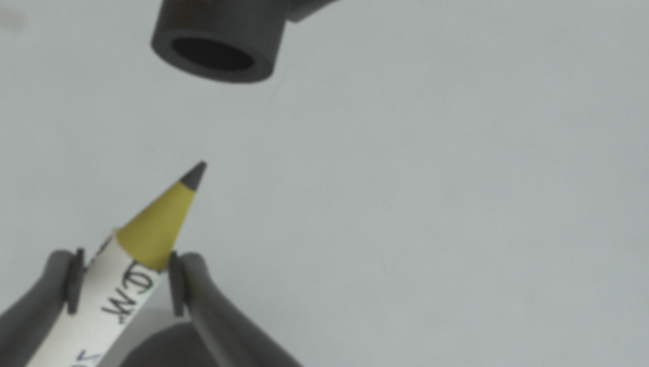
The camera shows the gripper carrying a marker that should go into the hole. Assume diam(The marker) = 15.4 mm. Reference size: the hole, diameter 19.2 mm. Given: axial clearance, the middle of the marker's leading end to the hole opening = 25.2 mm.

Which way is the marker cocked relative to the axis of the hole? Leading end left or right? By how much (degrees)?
21° right

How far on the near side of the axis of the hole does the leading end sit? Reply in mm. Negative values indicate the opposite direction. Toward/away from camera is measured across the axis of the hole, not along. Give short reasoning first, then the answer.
Leading end at (204, 162), hole at (211, 58)
Gap along the axis ≈ 25.2 mm
Pushed straight in, it lands at (233, 52)
Its miss has a component of 11.4 px to the near side
Scale that way ≈ 1.7 px/mm
Offset = 11.4 / 1.7 = 6.7 mm
Answer: 6.7

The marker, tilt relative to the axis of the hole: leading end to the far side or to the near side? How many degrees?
28° to the near side

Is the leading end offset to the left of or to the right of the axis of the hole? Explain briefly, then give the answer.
Leading end at (204, 162), hole at (211, 58)
Gap along the axis ≈ 25.2 mm
Pushed straight in, it lands at (233, 52)
Its miss has a component of 19.9 px right
Scale that way ≈ 4.56 px/mm
Offset = 19.9 / 4.56 = 4.4 mm
Answer: right
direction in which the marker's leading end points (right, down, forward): [0.54, -0.77, -0.34]
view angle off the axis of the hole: 69°
